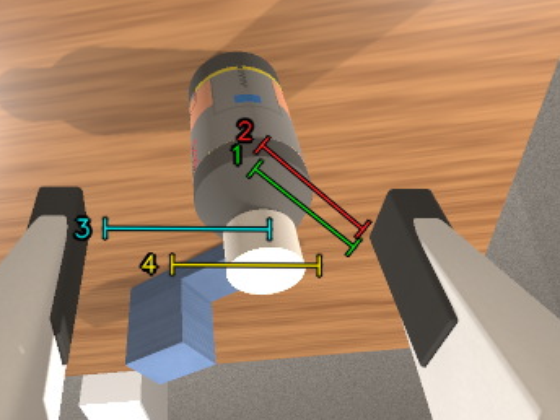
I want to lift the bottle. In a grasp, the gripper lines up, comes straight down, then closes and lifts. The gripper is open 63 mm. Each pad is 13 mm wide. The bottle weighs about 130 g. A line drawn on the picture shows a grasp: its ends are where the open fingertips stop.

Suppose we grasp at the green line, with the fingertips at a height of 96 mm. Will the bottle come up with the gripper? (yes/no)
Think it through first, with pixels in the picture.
Open fingertips: (254, 168) and (353, 247)
Way in: clear.
The fingers overlap it by 22 mm from their tips.
They meet a corner or a slope.
That's too steep for friction to hold.
Answer: no
